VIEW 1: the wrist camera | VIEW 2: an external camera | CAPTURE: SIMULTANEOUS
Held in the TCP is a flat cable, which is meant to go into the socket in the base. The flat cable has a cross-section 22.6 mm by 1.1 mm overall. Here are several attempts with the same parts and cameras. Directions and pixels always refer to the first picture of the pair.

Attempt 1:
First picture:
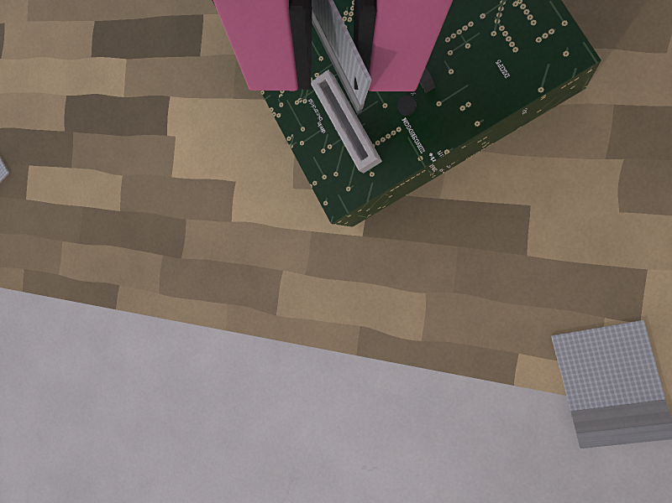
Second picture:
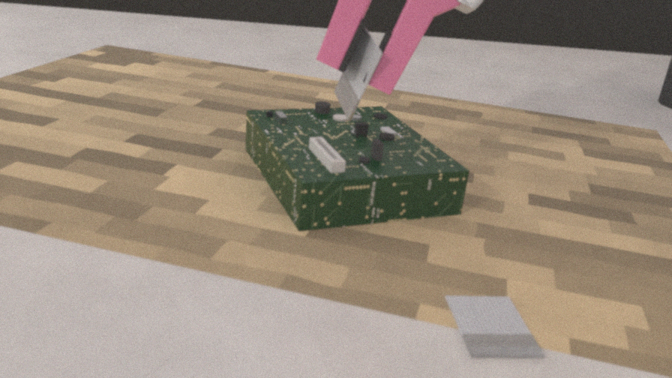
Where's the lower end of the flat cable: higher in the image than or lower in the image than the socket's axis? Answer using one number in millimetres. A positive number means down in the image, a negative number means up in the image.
-7.2
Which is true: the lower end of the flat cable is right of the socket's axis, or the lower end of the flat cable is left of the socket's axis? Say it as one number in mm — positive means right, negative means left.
3.7
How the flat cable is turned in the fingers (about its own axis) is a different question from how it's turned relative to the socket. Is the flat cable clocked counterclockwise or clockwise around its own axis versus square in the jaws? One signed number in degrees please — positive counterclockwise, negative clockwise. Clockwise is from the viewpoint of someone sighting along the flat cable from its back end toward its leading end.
27
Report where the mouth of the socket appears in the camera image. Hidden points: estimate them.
(342, 119)

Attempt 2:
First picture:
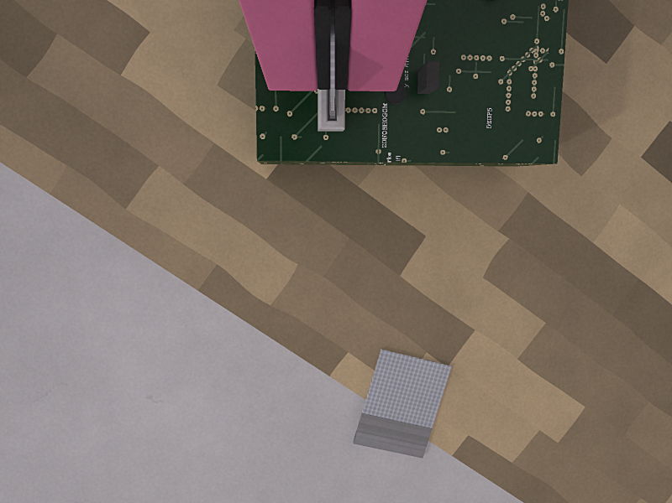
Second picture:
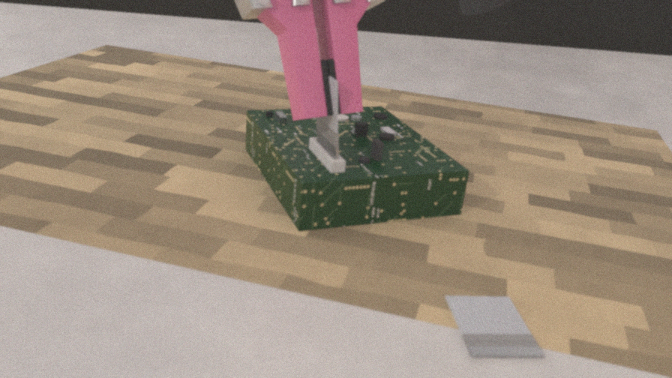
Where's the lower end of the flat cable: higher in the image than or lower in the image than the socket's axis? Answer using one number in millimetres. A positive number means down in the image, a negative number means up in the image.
0.2
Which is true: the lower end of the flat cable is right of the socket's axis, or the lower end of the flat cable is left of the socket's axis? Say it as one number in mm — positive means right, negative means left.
0.0
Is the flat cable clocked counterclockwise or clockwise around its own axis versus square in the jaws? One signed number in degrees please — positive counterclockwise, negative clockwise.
0
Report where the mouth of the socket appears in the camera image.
(332, 65)

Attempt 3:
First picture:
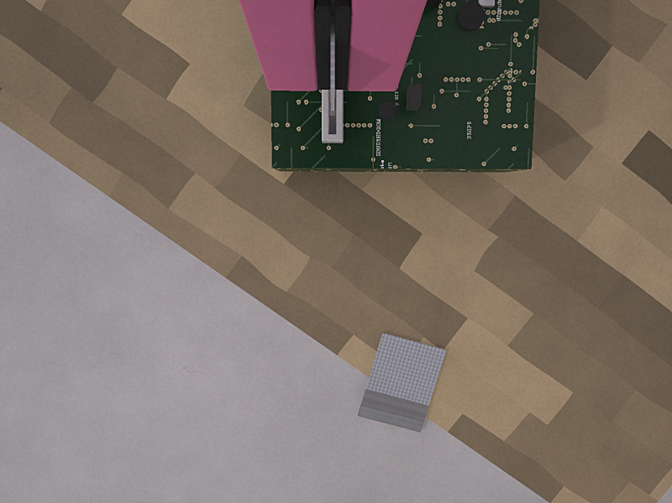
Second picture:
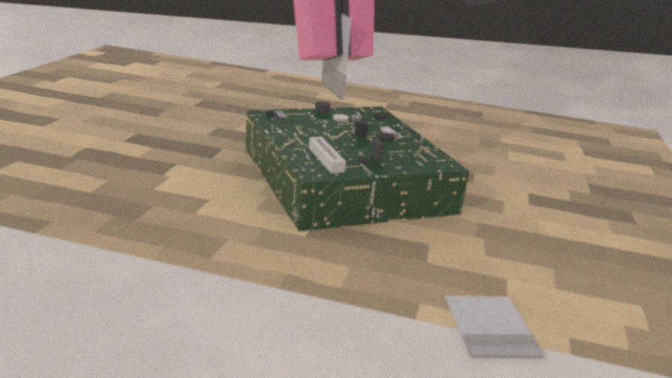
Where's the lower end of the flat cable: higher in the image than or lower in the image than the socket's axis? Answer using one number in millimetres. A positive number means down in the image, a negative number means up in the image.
0.0
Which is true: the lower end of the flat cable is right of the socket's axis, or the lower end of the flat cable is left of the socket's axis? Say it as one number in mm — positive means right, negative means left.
0.0
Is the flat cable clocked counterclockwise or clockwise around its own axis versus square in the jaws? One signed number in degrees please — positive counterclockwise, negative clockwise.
0
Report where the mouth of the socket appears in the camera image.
(332, 89)
